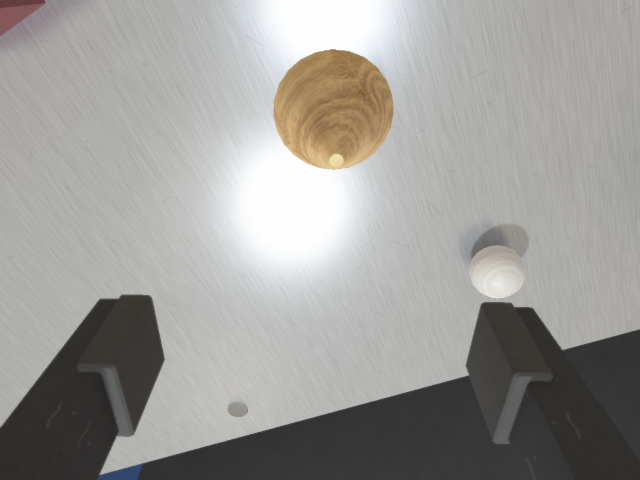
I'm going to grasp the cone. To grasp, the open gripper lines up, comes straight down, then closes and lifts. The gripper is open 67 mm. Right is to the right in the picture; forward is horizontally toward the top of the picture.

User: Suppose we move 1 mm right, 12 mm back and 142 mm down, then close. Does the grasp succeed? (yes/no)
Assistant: yes

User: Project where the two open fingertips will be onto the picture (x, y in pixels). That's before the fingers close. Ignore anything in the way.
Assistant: (255, 155) and (390, 158)

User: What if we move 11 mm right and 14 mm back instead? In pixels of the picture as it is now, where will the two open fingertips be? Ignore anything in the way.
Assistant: (219, 376) and (510, 382)

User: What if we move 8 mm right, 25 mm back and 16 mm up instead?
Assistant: (193, 467) and (509, 474)
